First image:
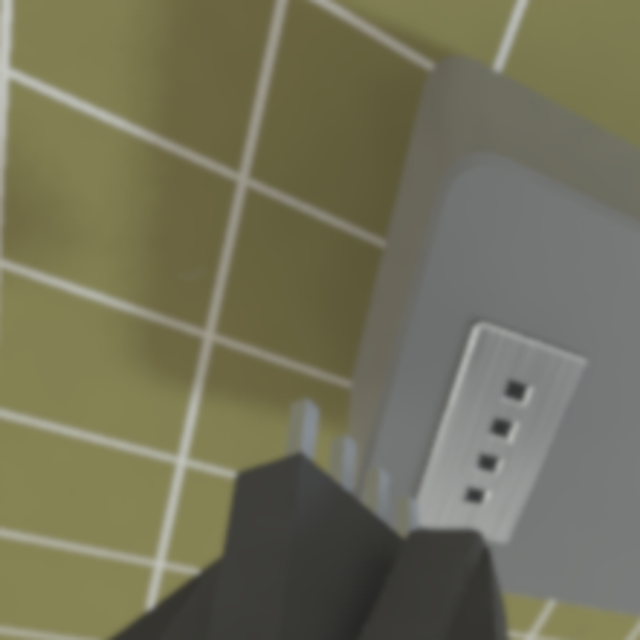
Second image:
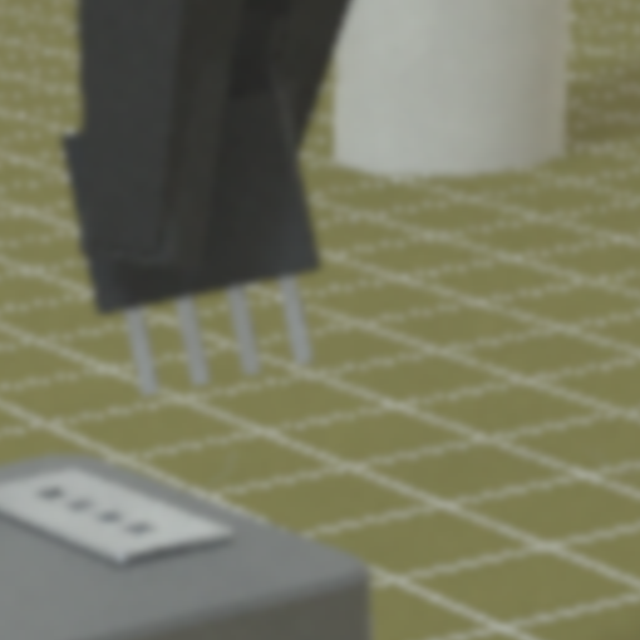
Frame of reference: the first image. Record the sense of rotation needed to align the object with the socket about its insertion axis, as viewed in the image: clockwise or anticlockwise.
clockwise
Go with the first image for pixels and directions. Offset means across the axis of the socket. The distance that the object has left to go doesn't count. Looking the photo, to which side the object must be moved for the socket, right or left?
Right
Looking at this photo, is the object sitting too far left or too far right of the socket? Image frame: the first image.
It's sitting too far left.
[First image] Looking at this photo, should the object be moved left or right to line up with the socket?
It should be moved right.
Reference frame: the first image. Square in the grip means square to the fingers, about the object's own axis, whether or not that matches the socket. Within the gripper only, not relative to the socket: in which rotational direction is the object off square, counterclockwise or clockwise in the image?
Counterclockwise
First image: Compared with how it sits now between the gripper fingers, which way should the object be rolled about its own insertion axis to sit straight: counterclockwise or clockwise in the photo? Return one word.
clockwise
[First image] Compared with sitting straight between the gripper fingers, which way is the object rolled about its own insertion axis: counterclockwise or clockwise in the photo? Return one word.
counterclockwise
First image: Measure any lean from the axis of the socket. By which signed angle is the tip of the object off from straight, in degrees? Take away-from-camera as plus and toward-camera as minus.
-15°
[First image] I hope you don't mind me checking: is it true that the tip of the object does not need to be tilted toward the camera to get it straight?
Yes
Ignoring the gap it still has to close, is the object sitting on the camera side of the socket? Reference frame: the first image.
Yes
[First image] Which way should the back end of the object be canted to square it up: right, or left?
It should be canted right.
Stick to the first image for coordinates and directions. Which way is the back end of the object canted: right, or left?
It's canted left.
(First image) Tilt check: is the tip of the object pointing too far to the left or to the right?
right
